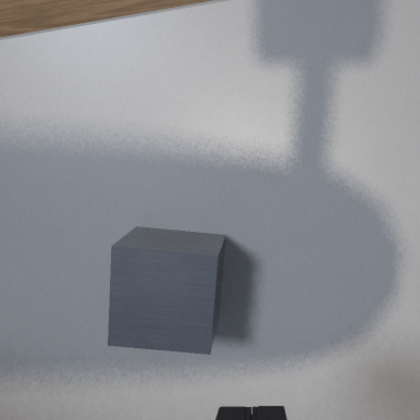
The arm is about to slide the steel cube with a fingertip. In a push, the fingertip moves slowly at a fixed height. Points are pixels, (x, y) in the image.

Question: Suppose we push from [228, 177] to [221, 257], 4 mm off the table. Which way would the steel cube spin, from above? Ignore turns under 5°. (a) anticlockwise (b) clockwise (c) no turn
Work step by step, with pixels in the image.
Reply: In the image, it goes mostly down.
The center of mass is at [171, 286]. Projected to the push's height, it's at [177, 275].
The push's line passes right of the center of mass.
Pushing down, right of the center of mass, turns it clockwise.
Answer: b
